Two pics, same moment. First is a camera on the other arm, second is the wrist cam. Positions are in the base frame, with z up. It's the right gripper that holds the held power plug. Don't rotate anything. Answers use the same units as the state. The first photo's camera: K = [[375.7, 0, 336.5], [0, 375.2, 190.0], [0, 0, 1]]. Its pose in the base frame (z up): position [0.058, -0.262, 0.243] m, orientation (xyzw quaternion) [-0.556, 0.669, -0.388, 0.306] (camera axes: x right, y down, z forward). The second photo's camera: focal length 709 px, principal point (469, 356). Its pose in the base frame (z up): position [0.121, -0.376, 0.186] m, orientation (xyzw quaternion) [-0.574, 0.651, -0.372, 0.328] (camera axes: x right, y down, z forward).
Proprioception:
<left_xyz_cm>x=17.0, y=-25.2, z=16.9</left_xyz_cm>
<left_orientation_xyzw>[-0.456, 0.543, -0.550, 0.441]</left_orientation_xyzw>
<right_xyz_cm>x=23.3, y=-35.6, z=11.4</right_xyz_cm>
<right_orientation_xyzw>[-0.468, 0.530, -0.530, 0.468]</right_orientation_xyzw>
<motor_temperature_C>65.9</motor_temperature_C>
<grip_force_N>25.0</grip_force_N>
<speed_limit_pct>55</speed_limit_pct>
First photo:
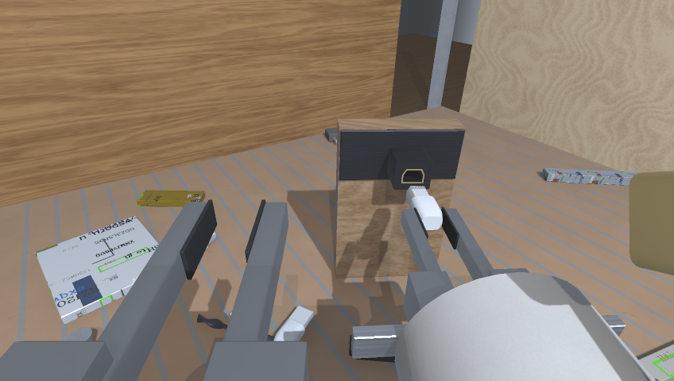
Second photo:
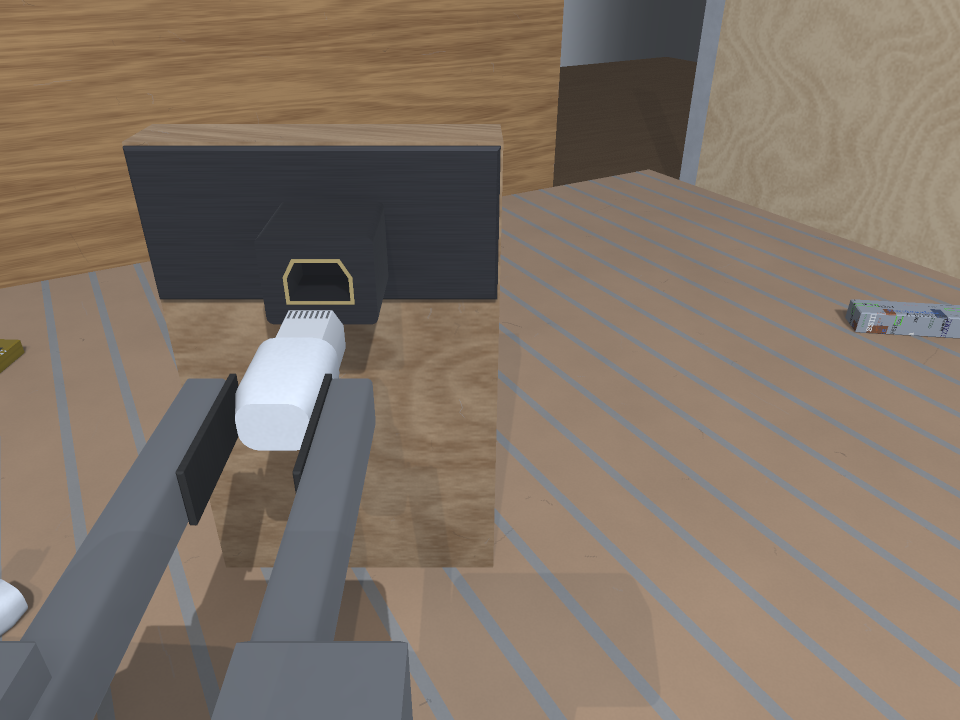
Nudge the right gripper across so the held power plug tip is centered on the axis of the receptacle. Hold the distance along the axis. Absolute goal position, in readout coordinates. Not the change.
x=23.3, y=-35.6, z=12.0
